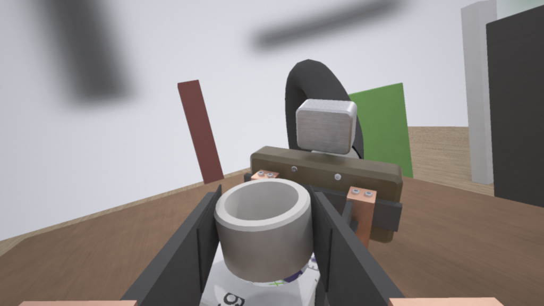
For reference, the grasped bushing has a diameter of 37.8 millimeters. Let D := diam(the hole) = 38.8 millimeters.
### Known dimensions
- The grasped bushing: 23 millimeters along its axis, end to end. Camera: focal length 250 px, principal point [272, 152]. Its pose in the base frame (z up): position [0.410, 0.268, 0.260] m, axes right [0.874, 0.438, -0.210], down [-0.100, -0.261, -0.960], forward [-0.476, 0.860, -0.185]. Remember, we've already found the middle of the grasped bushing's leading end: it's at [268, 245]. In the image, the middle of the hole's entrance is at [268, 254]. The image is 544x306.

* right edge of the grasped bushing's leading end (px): [313, 241]
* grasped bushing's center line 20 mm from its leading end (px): [262, 204]
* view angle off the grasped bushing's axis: 51°
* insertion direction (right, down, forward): [-0.01, 0.95, 0.30]
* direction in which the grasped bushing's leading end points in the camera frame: [0.12, 0.94, 0.33]
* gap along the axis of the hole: 0.0136 m
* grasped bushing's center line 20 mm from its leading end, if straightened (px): [268, 203]
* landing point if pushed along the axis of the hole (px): [268, 271]
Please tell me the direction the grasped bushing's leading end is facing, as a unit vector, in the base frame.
[-0.15, 0.09, -0.98]
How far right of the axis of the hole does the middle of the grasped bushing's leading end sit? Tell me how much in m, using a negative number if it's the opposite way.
-0.0001
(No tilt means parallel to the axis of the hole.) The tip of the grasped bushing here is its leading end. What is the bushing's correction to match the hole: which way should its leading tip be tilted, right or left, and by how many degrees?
Left, 7 degrees
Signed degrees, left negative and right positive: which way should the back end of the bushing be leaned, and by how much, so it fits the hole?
+7°
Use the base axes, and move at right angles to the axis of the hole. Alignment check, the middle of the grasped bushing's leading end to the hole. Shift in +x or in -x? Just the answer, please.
-x
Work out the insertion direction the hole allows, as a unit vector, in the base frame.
[-0.25, 0.00, -0.97]
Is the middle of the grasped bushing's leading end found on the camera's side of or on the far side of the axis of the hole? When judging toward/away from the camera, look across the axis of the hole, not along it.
camera's side
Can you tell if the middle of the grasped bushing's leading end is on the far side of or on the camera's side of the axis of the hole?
camera's side
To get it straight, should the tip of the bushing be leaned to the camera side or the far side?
Lean it 2° to the camera side.
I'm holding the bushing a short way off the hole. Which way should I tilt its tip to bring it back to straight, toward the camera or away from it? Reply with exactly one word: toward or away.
toward
